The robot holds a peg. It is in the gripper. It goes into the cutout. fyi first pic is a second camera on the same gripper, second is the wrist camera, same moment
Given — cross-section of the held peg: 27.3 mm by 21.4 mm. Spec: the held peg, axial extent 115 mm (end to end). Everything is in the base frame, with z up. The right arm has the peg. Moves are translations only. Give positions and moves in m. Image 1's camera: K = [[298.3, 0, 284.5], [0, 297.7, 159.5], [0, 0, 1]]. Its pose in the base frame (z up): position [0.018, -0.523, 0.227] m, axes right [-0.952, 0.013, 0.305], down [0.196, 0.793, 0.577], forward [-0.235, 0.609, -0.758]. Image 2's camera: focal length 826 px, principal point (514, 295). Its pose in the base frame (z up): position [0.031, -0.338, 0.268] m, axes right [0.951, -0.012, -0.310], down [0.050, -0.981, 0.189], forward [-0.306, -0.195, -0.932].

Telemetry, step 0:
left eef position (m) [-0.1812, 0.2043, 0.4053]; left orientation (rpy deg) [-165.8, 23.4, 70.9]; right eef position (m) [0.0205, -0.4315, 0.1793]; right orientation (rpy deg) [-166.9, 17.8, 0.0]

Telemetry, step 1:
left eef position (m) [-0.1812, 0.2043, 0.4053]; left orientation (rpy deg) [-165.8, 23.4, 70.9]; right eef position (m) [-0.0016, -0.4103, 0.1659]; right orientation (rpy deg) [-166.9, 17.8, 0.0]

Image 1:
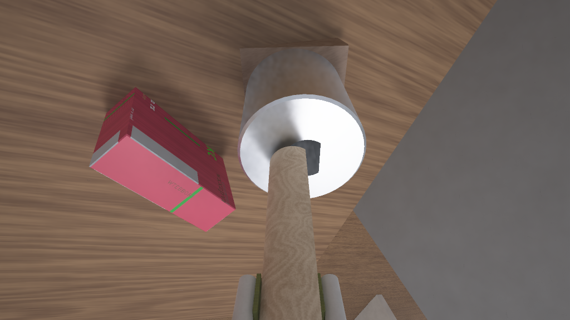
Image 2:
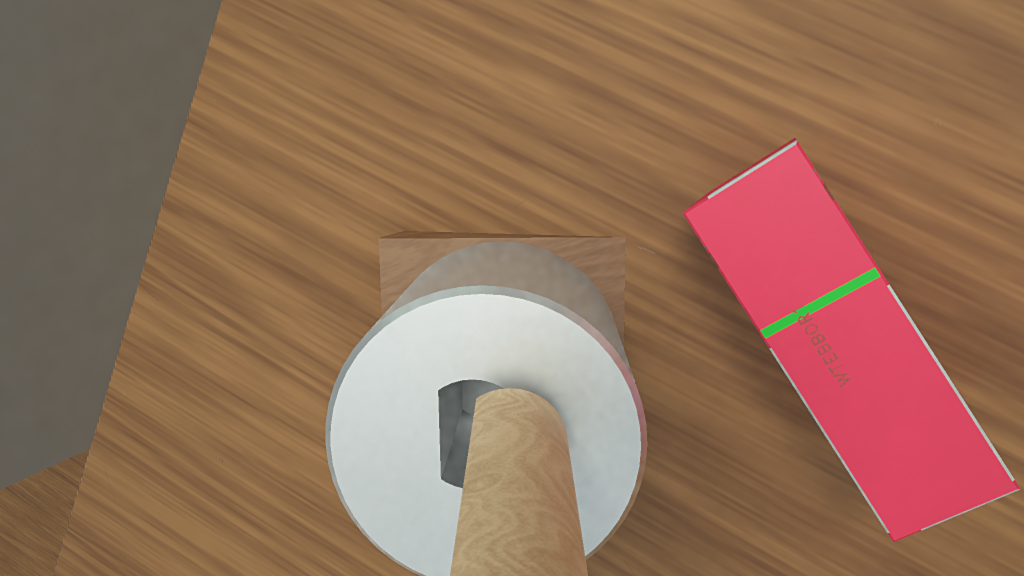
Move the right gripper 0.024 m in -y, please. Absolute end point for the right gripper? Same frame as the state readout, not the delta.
[-0.0016, -0.4343, 0.1659]
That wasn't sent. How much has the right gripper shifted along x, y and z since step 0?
[-0.0221, 0.0212, -0.0134]
